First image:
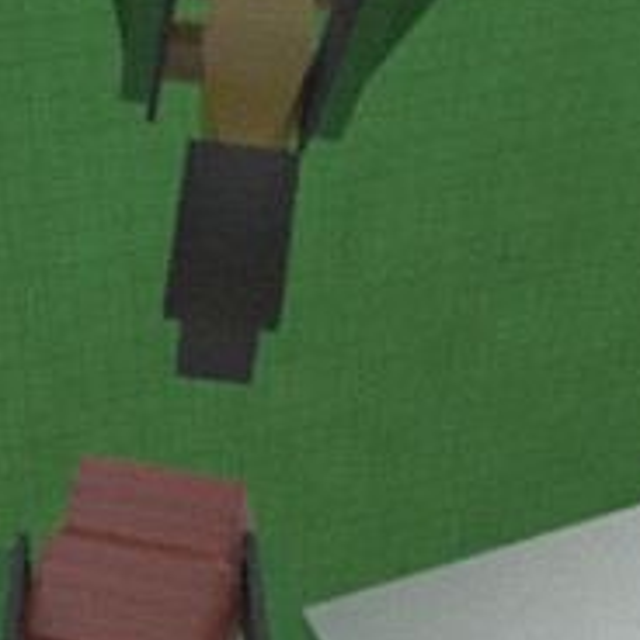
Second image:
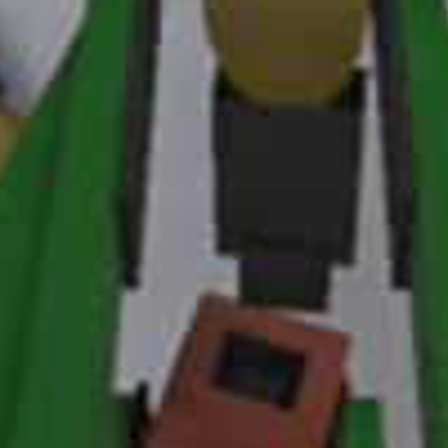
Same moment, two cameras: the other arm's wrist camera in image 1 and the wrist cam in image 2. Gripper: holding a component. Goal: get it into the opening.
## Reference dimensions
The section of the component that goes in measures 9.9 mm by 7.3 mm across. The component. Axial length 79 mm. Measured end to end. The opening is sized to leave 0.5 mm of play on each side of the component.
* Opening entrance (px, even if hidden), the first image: (171, 493)
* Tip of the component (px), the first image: (215, 367)
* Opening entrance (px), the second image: (259, 370)
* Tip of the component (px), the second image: (286, 285)
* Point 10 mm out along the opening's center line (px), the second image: (268, 327)
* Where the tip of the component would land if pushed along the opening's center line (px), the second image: (269, 365)
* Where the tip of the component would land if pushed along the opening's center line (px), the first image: (180, 498)

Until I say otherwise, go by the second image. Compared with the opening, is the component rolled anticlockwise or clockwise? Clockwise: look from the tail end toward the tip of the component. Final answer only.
Anticlockwise

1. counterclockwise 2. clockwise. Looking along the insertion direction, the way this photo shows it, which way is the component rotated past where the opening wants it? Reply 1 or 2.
1

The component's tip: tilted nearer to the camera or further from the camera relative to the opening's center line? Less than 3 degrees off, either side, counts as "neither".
Nearer

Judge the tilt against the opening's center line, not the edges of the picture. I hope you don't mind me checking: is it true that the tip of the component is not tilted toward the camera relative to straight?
No

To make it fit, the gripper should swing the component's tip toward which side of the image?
Left

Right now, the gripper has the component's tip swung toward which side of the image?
Right

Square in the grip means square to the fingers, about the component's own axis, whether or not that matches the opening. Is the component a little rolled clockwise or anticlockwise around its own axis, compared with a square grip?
Clockwise

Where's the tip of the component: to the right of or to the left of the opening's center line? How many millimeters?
1 mm right
